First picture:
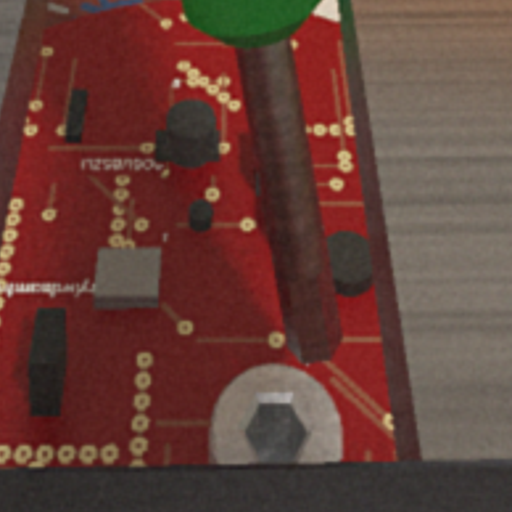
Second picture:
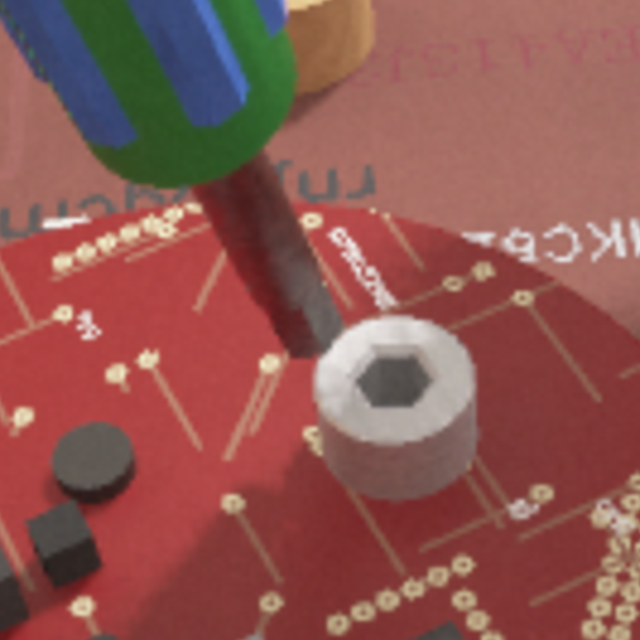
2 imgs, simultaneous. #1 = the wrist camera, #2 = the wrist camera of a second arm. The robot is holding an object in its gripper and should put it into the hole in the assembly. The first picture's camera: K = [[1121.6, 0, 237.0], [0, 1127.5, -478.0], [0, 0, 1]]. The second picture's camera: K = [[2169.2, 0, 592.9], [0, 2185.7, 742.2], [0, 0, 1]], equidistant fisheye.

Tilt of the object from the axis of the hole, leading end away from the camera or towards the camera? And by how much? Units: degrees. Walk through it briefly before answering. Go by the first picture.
If it were straight, the object would be seen about 38° from end-on
It's seen about 51° from end-on
Its top leans 51 - 38 = 13° away from the camera, so its leading end points towards the camera
So: towards, 13 degrees
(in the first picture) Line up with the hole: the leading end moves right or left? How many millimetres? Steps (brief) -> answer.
Leading end at [315, 345], hole at [276, 427]
Gap along the axis ≈ 4.7 mm
Pushed straight in, it lands at [314, 377]
Its miss has a component of 36.4 px right
Scale that way ≈ 9.13 px/mm
Offset = 36.4 / 9.13 = 4.0 mm
So: left, 4.0 mm
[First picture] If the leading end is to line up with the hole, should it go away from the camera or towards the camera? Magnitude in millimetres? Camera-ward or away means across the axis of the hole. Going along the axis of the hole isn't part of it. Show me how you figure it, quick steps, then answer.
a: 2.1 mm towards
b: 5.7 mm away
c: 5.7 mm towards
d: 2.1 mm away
The first picture: leading end at [315, 345], hole at [276, 427]
The second picture: leading end at [310, 330], hole at [393, 376]
Let g be the gap along the axis, d the offset away from the first picture's camera, and s the offset to the right in the first picture
s ≈ 4.0 mm
In the first picture it looks 7.3 mm out along the axis: 0.57 g + 0.82 d - 0.02 s = 7.3
In the second picture it looks 4.7 mm out along the axis: 0.64 g - 0.22 d + 0.73 s = 4.7
Solving: g = 4.7 mm, d = 5.7 mm
So: c
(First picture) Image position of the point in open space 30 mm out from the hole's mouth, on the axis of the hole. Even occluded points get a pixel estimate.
[282, 207]
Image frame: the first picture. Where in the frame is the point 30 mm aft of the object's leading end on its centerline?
[270, 86]
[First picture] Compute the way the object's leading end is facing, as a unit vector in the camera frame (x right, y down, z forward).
[0.17, 0.98, 0.05]
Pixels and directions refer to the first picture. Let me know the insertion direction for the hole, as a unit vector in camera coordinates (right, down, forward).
[-0.01, 0.96, 0.28]
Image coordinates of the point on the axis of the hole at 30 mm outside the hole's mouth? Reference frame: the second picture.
[368, 126]
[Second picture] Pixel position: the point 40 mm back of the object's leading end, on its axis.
[186, 89]
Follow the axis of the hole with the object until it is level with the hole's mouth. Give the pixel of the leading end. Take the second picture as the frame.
[315, 365]
